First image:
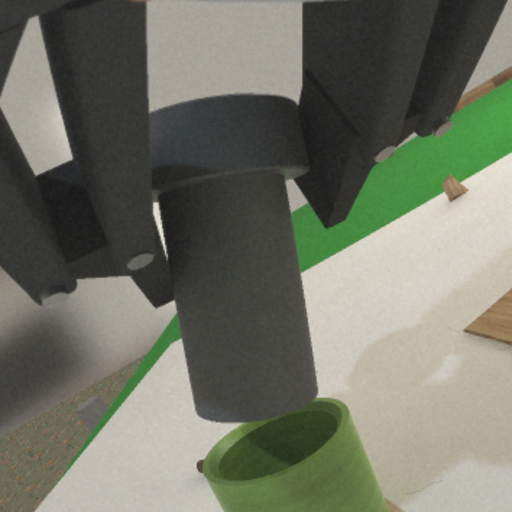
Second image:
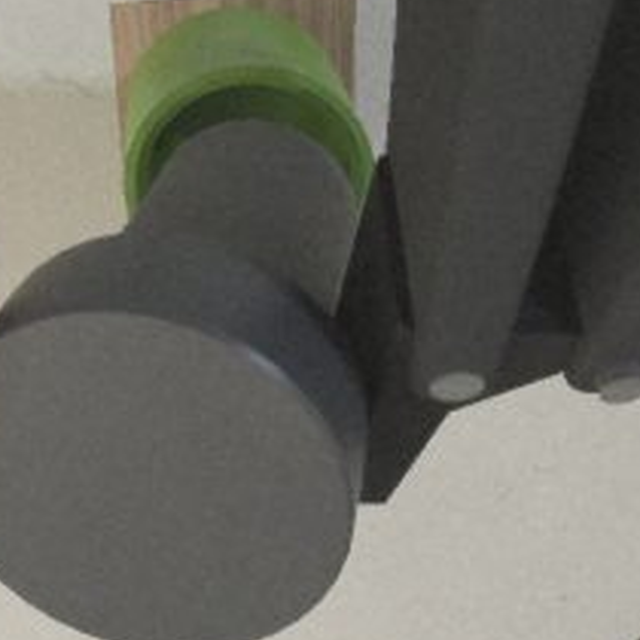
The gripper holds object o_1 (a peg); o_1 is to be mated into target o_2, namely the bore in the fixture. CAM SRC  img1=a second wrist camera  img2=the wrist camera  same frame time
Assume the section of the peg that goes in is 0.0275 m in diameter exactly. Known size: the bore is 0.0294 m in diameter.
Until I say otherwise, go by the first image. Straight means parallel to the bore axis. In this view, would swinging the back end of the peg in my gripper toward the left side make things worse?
No
